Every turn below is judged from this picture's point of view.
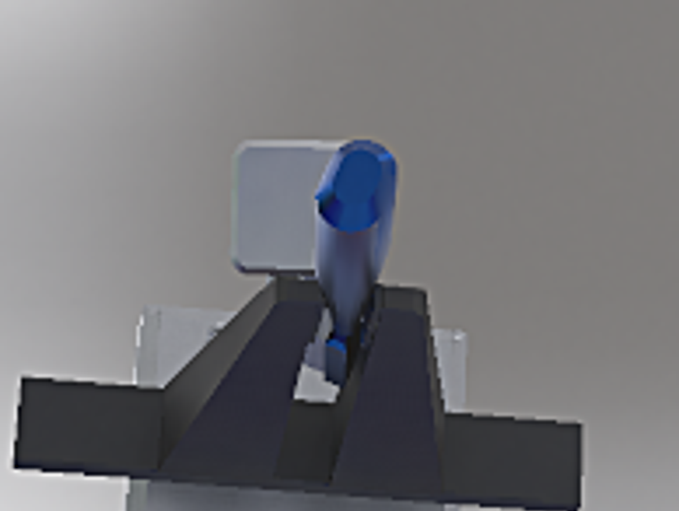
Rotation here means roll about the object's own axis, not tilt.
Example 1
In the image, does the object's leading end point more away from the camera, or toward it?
toward

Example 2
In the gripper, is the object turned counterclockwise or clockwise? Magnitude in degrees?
20° clockwise
